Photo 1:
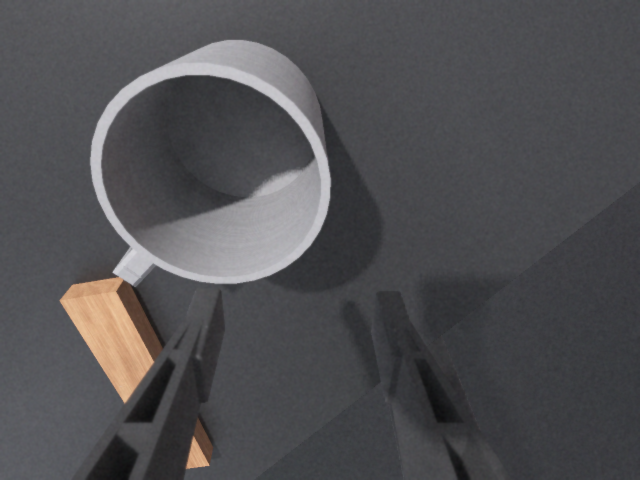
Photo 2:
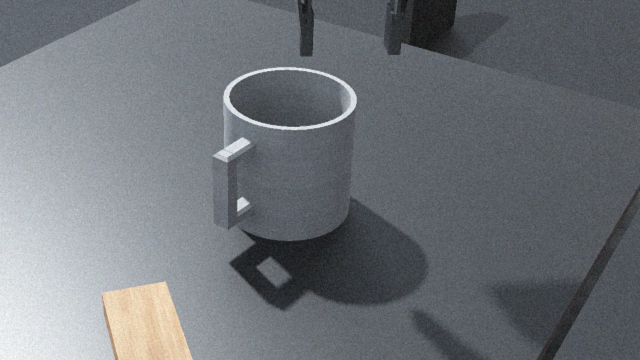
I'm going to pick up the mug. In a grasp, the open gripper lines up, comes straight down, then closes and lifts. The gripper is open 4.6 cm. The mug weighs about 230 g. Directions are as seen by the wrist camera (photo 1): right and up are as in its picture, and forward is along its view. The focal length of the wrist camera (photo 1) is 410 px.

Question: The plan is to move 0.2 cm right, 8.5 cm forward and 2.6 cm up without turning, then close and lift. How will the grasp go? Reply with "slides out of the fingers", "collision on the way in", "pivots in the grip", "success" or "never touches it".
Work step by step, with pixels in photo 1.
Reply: Open fingertips: [266, 231] and [356, 233]
Their height above the table: 4.0 cm
Way in: a finger hits the mug at [253, 280].
Answer: collision on the way in

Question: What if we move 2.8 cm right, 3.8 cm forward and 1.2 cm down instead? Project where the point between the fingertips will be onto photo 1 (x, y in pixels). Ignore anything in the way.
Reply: [374, 324]

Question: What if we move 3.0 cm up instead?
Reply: [299, 214]
